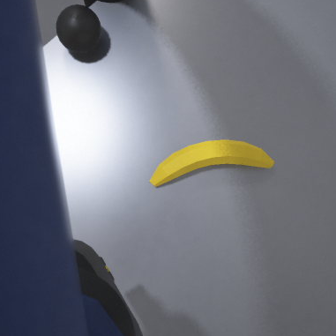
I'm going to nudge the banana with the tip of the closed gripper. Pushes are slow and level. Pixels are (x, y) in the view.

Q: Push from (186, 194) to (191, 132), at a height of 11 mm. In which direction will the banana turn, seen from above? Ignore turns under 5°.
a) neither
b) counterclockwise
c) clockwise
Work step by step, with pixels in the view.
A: In the view, it goes mostly up.
The center of mass is at (210, 157).
The push's line passes left of the center of mass.
Pushing up, left of the center of mass, turns it clockwise.
Answer: c
